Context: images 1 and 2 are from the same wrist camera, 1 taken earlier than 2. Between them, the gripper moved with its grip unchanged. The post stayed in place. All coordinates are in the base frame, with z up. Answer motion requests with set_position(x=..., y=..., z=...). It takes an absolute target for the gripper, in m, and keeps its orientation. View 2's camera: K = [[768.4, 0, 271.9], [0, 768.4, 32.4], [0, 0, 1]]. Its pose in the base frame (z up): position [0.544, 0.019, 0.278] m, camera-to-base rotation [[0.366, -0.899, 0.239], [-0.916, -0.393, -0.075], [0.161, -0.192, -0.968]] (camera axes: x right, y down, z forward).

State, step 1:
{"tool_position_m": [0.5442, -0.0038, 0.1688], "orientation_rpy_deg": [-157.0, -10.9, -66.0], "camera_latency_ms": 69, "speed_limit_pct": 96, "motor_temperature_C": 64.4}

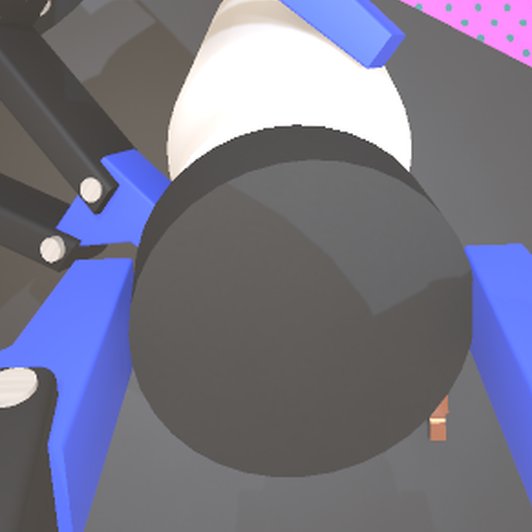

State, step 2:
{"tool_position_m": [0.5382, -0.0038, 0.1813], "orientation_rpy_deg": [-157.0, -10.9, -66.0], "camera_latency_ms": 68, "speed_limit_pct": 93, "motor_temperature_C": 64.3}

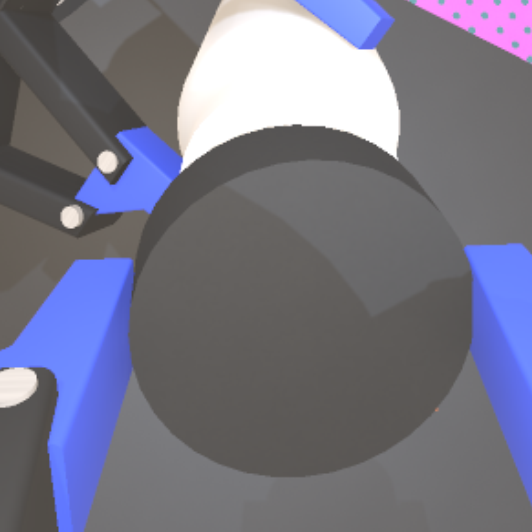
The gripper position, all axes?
[0.5382, -0.0038, 0.1813]
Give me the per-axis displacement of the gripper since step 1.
[-0.0060, 0.0000, 0.0125]
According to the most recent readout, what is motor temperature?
64.3 C
